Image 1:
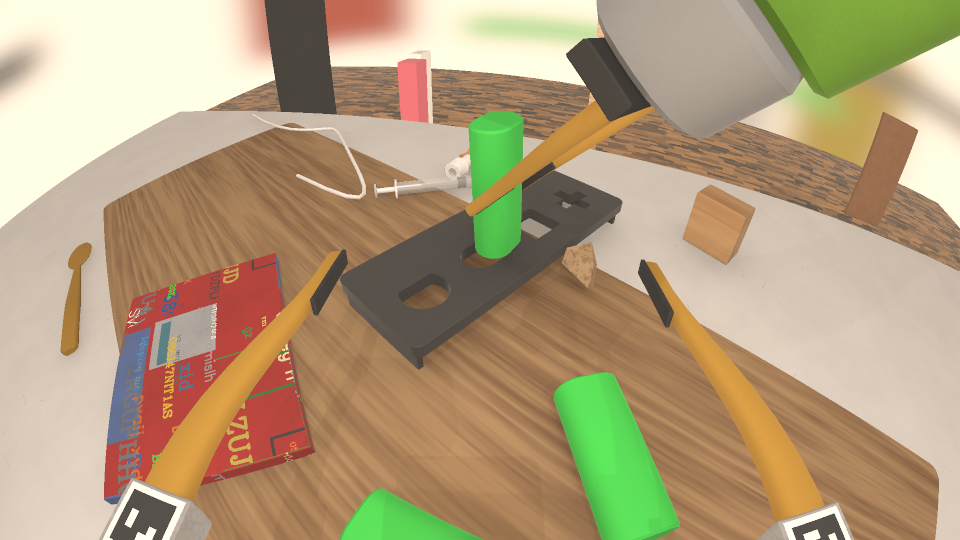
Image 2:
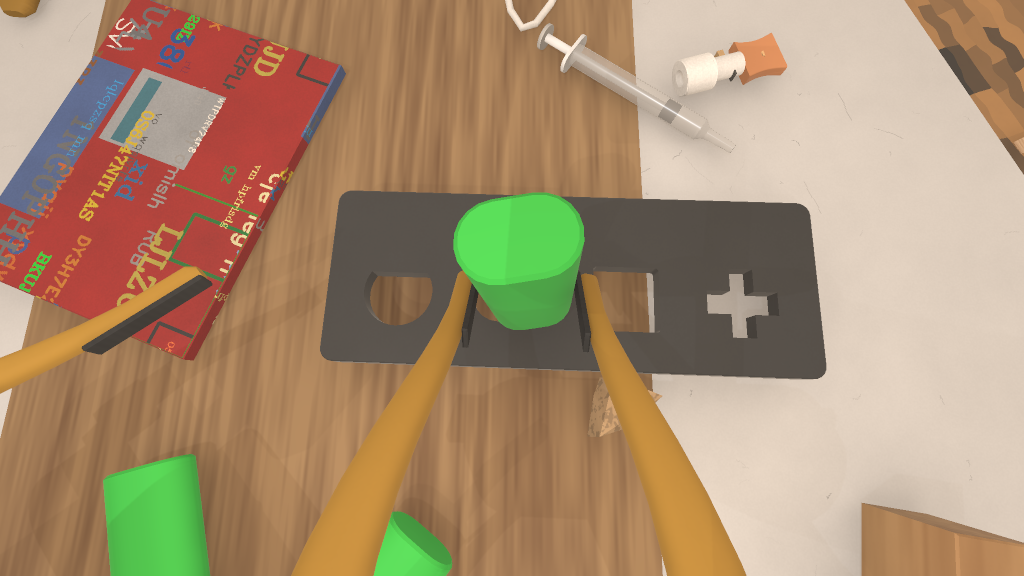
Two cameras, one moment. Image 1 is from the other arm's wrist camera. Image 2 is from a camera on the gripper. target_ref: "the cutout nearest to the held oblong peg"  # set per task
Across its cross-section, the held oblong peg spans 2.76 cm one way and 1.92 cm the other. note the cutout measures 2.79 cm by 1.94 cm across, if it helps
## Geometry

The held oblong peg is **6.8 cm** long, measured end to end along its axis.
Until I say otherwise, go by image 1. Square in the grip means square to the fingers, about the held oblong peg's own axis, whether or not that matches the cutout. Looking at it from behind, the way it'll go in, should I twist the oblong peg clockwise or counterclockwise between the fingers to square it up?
clockwise
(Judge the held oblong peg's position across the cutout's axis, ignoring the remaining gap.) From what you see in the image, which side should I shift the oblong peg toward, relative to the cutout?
The left
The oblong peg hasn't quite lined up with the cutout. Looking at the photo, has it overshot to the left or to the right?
It has overshot to the right.
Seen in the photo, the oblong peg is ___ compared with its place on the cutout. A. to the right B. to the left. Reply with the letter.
A
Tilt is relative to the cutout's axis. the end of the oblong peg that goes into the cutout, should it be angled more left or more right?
left
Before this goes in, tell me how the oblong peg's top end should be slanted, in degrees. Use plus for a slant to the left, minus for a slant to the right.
-3°
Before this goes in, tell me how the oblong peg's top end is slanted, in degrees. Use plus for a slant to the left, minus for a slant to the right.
+3°
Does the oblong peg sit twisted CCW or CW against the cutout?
It sits twisted 10° CCW.
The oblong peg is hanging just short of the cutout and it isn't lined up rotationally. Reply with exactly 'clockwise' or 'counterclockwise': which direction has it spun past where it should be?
counterclockwise
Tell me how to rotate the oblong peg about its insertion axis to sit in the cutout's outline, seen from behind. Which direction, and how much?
Clockwise, 10 degrees
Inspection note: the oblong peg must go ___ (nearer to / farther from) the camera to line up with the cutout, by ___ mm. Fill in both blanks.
Nearer to, 3.4 mm
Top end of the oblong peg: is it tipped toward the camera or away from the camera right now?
toward
